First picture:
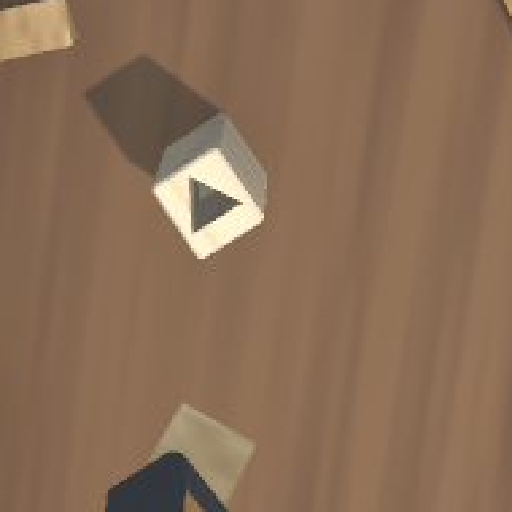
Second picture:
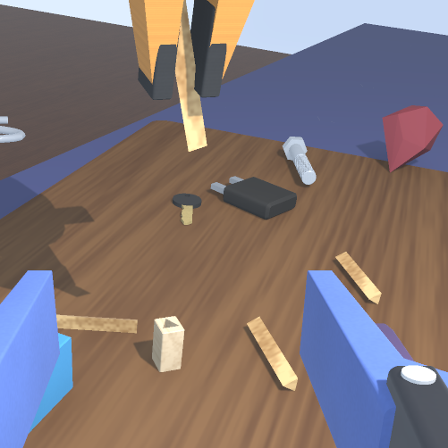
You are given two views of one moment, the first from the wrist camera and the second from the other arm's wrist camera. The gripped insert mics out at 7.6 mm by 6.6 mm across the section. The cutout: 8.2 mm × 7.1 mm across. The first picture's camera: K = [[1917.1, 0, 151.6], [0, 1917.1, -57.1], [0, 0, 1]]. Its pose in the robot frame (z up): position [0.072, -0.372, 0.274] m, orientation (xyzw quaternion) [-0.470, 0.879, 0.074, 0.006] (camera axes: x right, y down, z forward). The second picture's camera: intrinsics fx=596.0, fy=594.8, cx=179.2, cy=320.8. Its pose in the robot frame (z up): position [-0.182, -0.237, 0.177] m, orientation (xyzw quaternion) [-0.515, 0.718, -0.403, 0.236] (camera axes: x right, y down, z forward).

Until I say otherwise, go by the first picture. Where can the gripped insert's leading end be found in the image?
(209, 441)

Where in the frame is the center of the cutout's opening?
(207, 204)

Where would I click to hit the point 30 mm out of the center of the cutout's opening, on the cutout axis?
(194, 269)

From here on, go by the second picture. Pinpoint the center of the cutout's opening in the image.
(169, 324)

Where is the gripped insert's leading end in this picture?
(195, 147)

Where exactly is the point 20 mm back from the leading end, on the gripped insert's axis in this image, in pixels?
(187, 93)

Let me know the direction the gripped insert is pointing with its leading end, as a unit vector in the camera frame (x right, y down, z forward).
[0.17, 0.76, 0.63]

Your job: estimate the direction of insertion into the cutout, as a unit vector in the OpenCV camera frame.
[-0.08, 0.82, 0.56]

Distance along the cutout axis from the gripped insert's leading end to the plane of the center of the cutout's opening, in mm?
83 mm

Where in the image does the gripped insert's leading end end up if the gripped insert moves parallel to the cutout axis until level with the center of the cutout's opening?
(178, 326)

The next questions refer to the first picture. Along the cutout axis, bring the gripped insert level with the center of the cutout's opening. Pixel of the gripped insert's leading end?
(241, 207)

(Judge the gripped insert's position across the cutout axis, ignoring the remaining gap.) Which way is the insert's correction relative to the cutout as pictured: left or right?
Left

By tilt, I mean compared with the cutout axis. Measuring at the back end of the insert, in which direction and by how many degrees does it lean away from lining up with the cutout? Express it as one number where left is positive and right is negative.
+11°

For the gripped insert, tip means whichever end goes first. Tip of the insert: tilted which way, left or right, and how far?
11° to the right

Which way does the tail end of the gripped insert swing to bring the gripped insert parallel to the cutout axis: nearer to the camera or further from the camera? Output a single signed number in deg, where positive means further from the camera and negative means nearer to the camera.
-10

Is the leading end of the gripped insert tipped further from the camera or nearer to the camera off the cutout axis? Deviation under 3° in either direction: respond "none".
Nearer

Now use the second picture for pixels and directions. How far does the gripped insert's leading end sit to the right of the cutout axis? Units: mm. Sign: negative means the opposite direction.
+4

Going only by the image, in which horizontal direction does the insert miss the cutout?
Rightward
